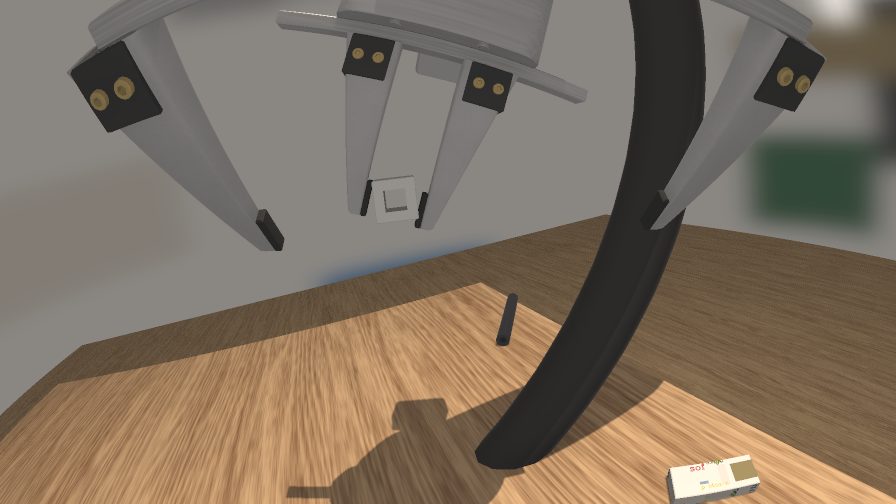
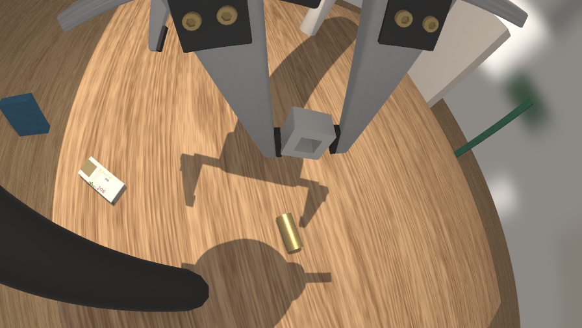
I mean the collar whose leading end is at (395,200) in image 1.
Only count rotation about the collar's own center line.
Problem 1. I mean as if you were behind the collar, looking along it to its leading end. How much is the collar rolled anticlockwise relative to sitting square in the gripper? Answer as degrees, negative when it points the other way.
-19.8

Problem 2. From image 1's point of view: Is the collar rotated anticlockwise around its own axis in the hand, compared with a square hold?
yes
